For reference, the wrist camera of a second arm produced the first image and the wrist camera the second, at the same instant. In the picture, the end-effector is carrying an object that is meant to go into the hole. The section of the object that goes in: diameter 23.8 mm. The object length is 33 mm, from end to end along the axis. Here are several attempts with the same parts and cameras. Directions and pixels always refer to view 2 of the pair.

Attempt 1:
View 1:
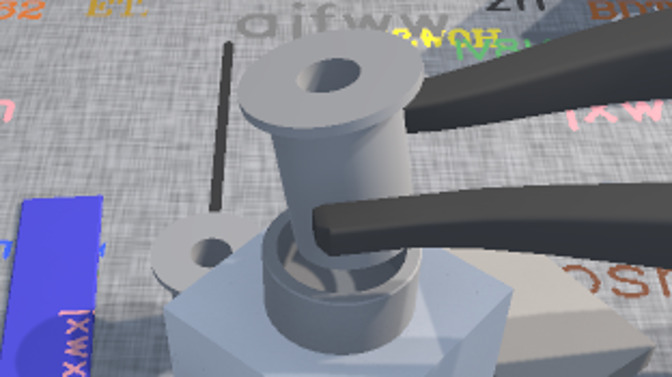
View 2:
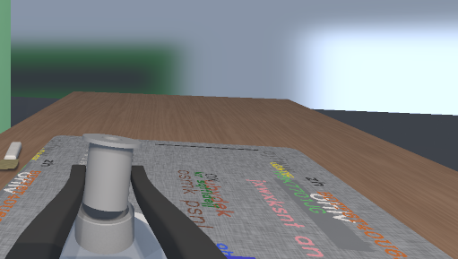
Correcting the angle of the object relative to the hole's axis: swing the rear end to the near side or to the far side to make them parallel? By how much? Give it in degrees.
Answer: Near side, 9°
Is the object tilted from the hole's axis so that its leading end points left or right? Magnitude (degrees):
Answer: Left, 6°
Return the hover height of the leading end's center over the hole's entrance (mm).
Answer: 3.9 mm

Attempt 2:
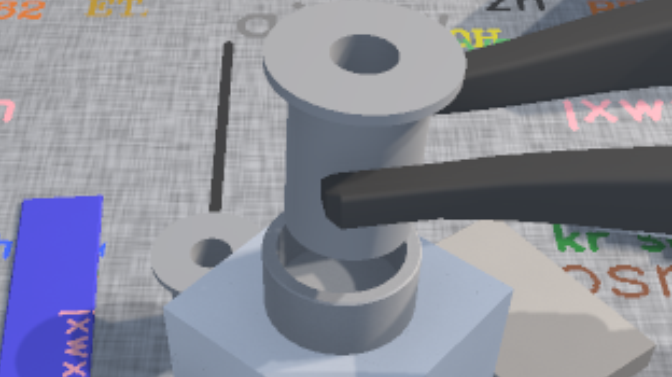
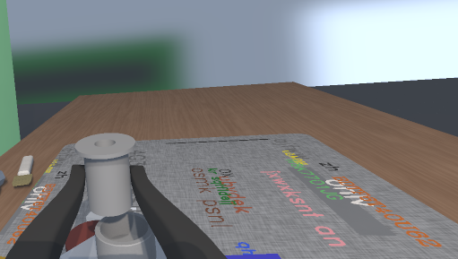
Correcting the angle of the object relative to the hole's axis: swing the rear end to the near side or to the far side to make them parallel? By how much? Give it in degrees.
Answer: Far side, 2°
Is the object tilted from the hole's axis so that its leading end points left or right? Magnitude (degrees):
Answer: 0°
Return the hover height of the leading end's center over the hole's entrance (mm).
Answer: 13.1 mm

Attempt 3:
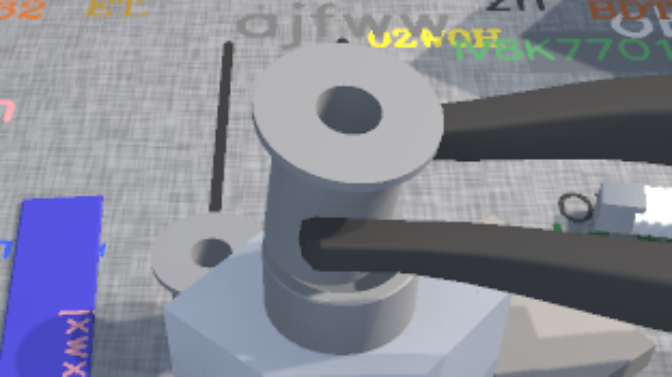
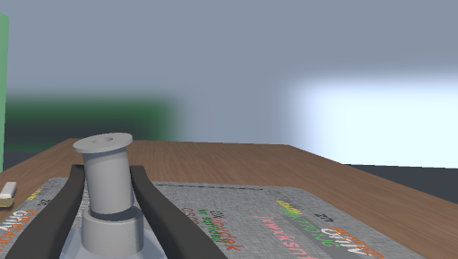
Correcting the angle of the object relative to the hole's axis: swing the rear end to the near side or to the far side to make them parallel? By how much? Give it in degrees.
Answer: Far side, 6°
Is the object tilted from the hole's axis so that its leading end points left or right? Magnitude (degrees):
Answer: Right, 9°
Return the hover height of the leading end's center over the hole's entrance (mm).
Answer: 3.0 mm
